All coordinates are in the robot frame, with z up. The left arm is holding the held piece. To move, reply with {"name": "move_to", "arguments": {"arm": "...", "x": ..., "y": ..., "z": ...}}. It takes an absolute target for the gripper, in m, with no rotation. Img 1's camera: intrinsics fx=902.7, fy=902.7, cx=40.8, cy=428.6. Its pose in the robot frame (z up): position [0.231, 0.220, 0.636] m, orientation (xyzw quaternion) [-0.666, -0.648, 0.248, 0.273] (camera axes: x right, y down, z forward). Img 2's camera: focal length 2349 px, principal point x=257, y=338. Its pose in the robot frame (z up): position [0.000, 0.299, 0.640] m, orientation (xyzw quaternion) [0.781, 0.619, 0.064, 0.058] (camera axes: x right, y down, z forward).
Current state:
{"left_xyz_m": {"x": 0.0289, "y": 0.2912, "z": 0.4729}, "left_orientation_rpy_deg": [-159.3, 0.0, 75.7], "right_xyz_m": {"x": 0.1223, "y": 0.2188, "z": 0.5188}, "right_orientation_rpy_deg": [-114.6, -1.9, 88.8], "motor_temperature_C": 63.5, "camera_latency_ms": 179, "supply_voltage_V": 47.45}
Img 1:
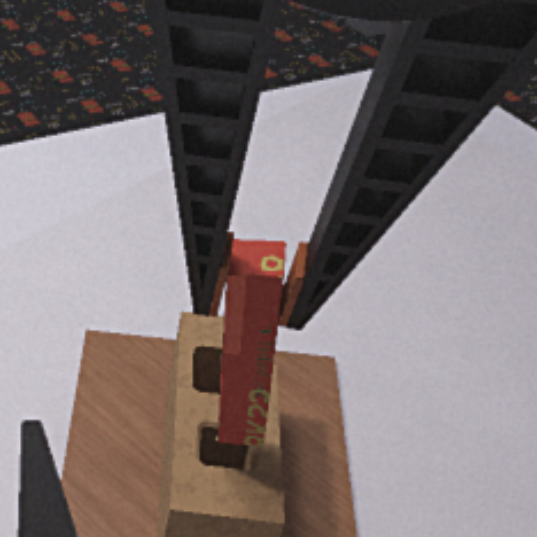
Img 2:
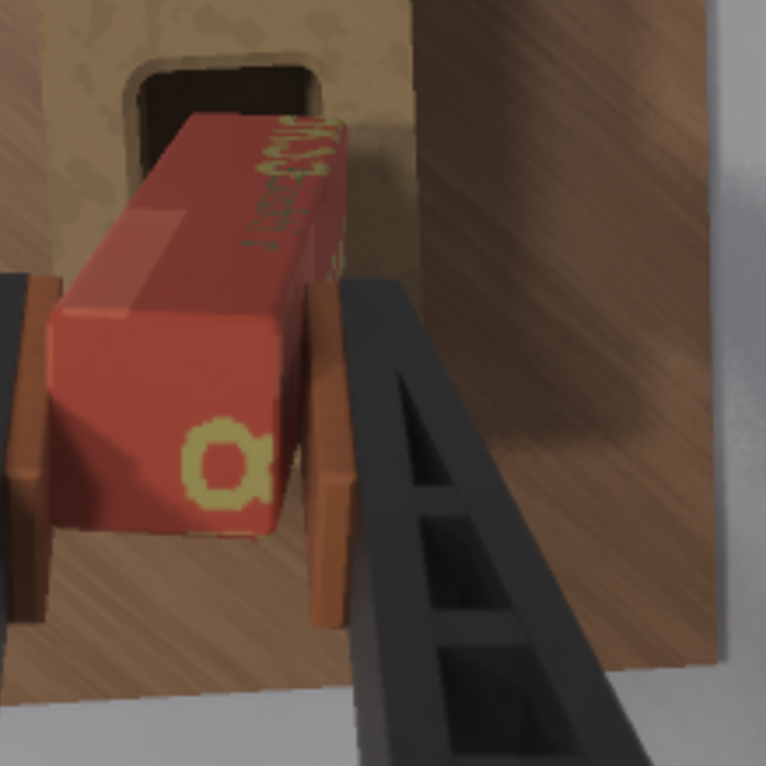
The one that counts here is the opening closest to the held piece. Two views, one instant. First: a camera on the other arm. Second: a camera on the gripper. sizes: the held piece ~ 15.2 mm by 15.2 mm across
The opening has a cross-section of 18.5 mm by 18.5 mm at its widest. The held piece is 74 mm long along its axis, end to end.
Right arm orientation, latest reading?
[-114.6, -1.9, 88.8]

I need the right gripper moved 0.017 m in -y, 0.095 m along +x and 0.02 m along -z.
{"name": "move_to", "arguments": {"arm": "right", "x": 0.2173, "y": 0.2018, "z": 0.4988}}

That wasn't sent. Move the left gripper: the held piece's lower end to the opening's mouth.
{"name": "move_to", "arguments": {"arm": "left", "x": 0.0264, "y": 0.2888, "z": 0.4612}}
